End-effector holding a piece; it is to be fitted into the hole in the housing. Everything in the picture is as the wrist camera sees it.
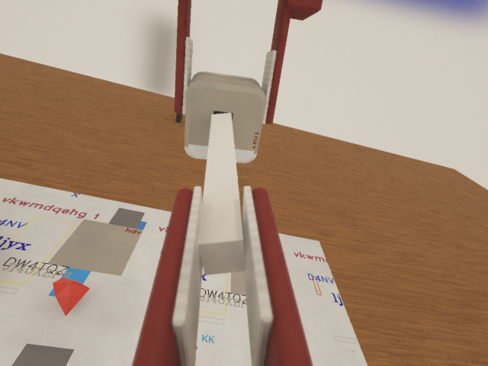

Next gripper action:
Turn the piece 13° clockwise, as seen from its back end. Then slide it straight in.
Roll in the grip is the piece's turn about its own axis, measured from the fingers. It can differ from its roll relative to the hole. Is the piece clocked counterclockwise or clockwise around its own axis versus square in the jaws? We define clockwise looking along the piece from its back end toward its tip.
counterclockwise
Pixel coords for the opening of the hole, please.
[222, 121]
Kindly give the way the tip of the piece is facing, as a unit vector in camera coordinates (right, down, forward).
[-0.07, -0.51, 0.86]
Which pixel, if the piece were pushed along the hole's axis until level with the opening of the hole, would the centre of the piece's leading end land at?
[222, 121]
